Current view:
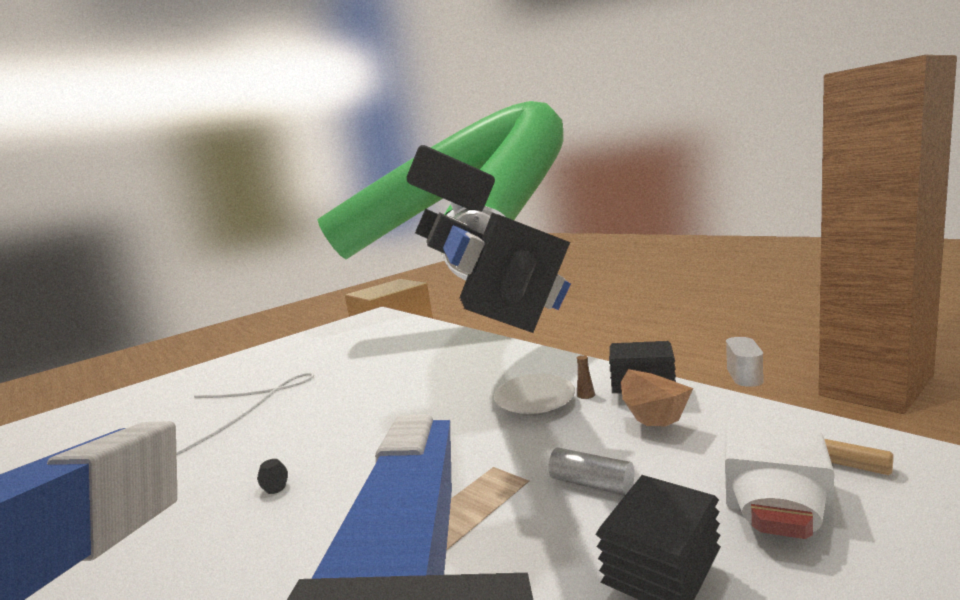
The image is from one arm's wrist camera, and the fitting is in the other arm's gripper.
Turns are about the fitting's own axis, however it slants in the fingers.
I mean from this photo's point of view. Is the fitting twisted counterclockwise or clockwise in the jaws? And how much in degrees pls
counterclockwise, 4°
